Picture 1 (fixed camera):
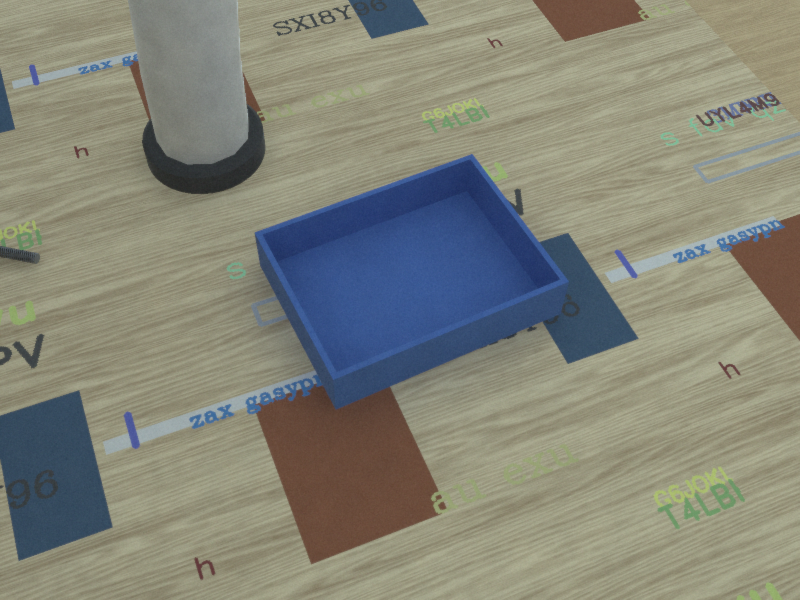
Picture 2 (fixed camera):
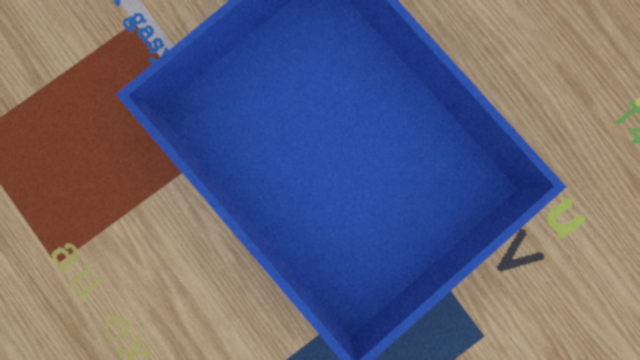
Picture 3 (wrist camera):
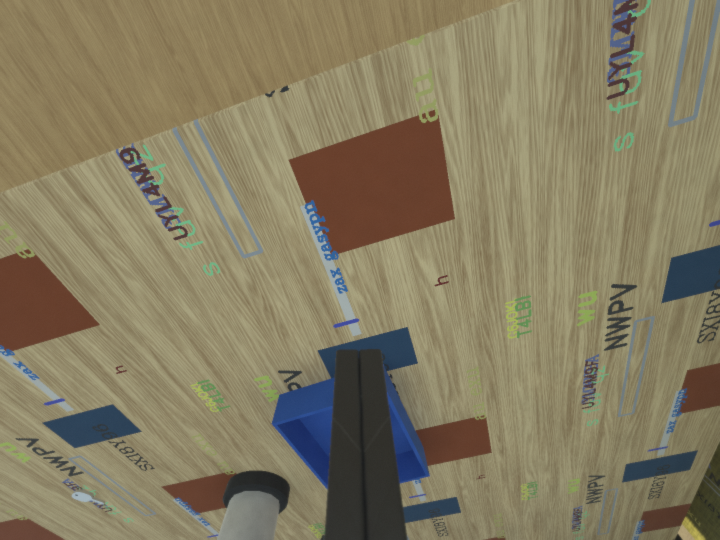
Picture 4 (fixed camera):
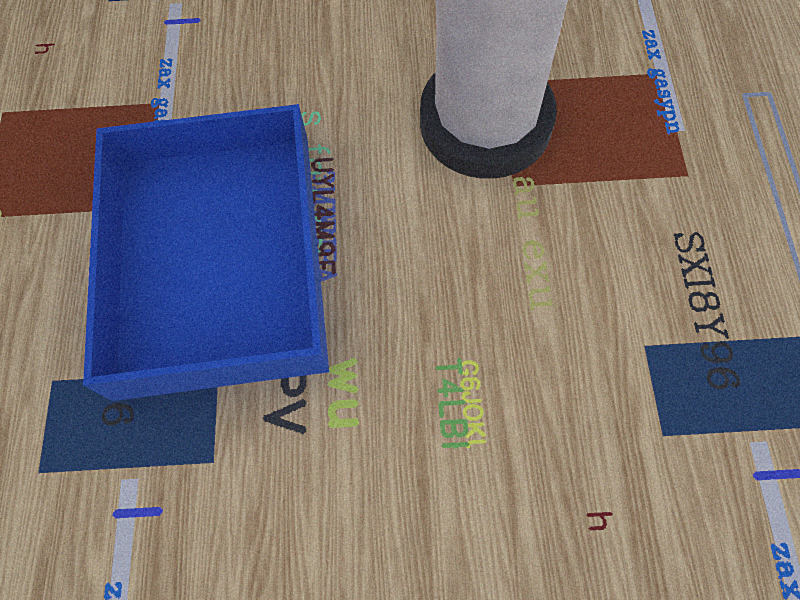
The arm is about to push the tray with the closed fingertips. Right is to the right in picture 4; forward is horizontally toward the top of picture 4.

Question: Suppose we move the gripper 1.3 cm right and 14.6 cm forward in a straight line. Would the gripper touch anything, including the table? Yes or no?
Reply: No
